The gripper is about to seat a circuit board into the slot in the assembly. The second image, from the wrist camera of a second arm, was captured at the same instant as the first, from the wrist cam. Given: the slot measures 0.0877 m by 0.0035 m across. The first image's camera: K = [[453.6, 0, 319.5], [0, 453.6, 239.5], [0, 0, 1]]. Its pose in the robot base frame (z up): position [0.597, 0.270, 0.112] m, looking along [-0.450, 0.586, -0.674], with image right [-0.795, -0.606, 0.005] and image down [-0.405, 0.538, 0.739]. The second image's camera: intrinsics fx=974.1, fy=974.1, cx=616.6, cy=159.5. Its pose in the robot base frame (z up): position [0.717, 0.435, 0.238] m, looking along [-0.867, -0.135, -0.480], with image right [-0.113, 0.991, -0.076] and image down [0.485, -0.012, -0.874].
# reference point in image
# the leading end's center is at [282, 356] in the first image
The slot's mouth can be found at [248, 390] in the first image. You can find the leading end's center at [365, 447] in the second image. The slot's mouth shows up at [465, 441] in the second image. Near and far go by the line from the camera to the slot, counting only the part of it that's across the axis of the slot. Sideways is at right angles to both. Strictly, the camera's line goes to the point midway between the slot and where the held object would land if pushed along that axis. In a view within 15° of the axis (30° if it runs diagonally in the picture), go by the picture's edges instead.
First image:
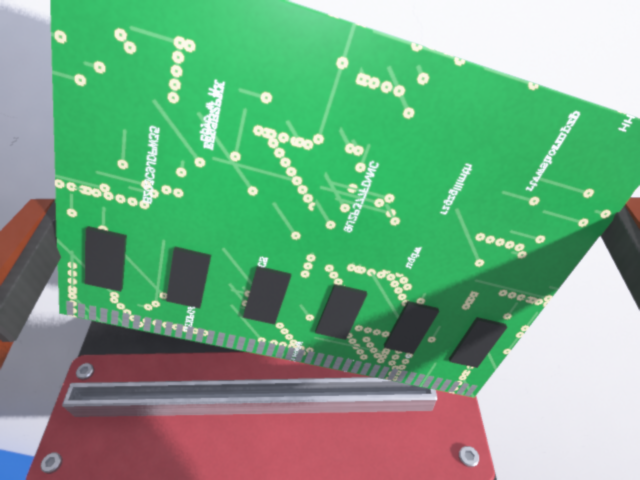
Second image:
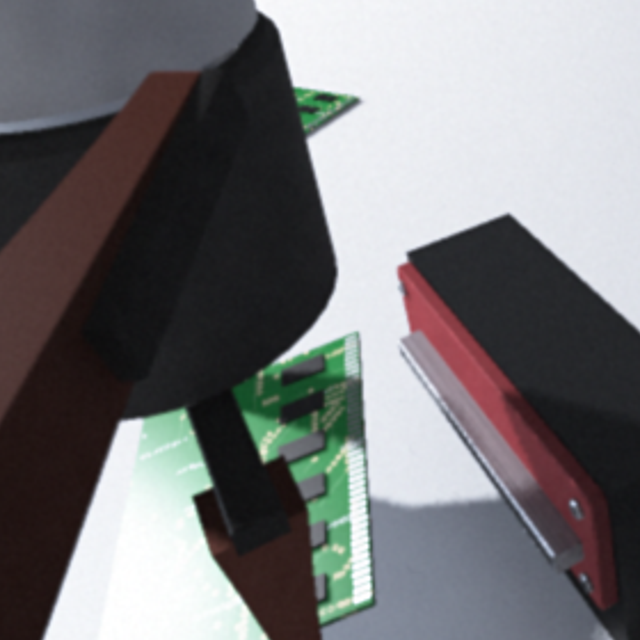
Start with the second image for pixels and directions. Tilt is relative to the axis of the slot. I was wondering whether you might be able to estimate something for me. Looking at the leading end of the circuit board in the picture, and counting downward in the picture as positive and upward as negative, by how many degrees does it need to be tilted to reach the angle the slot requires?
-3°
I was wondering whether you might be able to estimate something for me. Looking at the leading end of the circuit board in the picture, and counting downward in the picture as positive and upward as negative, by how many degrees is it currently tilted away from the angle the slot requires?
+3°
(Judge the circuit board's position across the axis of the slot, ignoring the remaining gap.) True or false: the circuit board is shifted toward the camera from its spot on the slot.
False
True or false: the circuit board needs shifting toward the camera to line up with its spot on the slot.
True
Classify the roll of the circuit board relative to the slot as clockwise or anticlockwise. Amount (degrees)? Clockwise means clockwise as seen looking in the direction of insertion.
2° clockwise
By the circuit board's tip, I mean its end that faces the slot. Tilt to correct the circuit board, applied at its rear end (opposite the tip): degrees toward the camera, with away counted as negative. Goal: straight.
23°
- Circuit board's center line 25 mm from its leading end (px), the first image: [317, 262]
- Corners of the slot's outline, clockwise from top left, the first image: [74, 386], [427, 380], [430, 394], [69, 400]
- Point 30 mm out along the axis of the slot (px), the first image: [226, 324]
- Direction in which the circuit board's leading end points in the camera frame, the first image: [-0.29, 0.79, 0.54]
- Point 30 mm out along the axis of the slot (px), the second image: [348, 498]
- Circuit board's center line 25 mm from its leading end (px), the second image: [268, 487]
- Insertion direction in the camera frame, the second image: [0.84, -0.32, 0.44]
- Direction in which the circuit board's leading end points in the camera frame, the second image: [0.93, -0.37, 0.06]
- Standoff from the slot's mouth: 21.6 mm
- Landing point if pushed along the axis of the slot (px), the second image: [446, 409]
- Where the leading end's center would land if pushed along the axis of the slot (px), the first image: [290, 400]
